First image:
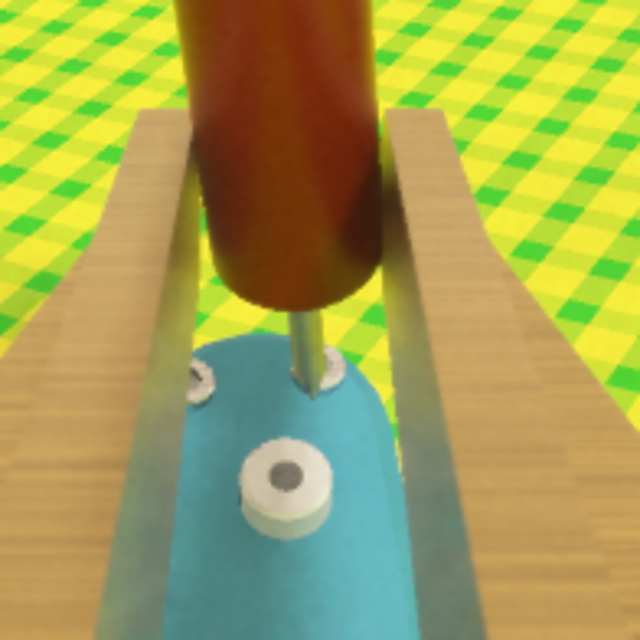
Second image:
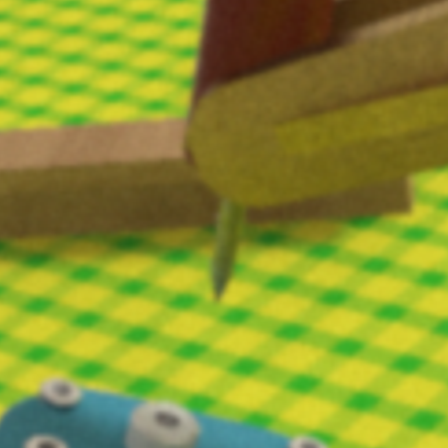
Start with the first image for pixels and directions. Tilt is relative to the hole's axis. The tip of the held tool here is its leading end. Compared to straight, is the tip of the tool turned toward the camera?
Yes
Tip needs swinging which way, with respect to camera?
Away from the camera.
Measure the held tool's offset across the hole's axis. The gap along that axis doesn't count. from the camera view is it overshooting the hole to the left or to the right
to the right
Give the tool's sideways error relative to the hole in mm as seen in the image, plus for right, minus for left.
+1.9 mm
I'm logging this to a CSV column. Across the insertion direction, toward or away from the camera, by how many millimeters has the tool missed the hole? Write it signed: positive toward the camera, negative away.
1.4
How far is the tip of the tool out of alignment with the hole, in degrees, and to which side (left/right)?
3.9 degrees, right
